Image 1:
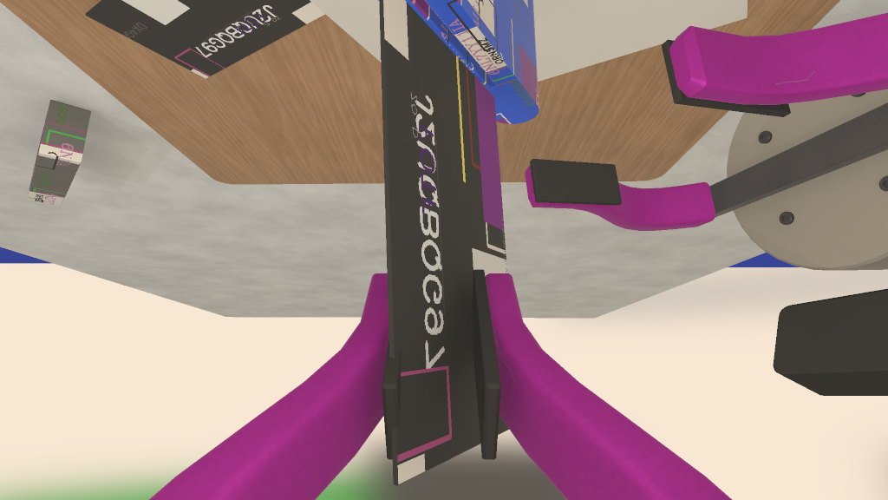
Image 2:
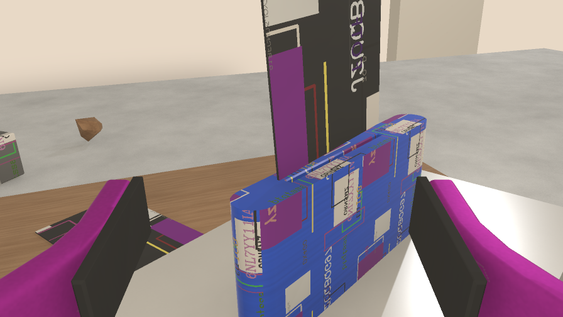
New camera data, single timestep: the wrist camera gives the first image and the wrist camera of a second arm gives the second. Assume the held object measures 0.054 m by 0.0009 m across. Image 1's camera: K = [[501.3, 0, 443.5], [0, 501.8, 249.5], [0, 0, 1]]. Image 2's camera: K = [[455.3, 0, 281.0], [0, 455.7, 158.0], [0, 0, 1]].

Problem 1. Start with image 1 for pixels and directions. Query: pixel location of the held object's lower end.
(448, 49)
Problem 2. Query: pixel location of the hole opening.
(441, 27)
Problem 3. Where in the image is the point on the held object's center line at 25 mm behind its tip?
(454, 153)
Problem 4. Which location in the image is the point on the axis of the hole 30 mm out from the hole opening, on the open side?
(441, 151)
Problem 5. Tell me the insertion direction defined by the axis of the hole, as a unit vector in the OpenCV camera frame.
[0.00, -0.97, 0.25]
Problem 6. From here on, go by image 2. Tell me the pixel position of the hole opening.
(339, 154)
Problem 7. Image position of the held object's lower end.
(333, 148)
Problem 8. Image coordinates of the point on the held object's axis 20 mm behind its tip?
(331, 92)
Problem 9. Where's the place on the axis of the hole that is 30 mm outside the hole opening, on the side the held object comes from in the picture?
(342, 67)
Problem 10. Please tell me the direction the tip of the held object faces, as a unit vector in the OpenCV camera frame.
[0.08, 0.89, 0.44]
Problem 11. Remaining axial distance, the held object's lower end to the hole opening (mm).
3.2 mm
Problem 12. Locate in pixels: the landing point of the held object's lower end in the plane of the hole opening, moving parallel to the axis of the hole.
(333, 157)
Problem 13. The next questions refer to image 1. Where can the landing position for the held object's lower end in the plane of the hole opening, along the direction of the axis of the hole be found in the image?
(448, 37)
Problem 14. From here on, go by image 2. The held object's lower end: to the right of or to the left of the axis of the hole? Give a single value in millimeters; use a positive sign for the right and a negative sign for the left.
-2.2
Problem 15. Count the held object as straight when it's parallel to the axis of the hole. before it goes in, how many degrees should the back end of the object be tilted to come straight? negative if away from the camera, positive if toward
-4.4°
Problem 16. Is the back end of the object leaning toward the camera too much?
Yes
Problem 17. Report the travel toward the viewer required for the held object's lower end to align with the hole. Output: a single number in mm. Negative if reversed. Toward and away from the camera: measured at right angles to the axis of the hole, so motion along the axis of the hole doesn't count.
-2.8
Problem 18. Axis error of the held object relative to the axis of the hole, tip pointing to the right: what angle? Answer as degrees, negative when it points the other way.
+2.5
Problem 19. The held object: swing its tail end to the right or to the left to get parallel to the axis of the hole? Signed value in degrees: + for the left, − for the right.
-2.5
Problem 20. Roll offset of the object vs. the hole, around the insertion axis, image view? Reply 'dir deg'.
cw 2.7
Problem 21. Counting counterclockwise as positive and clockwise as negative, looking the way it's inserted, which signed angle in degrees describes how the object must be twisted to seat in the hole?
2.7°
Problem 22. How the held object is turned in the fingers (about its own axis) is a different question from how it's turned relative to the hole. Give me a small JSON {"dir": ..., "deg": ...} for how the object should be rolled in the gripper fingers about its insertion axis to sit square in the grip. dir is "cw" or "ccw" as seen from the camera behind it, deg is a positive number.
{"dir": "cw", "deg": 27.5}
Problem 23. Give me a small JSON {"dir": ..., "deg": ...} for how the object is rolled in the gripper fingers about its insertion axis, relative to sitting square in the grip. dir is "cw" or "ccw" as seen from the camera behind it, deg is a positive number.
{"dir": "ccw", "deg": 27.5}
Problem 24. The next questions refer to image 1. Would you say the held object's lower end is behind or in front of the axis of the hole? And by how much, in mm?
3.2 mm behind
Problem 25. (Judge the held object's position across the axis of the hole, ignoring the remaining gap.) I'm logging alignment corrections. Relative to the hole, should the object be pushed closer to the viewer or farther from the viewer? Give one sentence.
It should be pushed closer to the viewer.
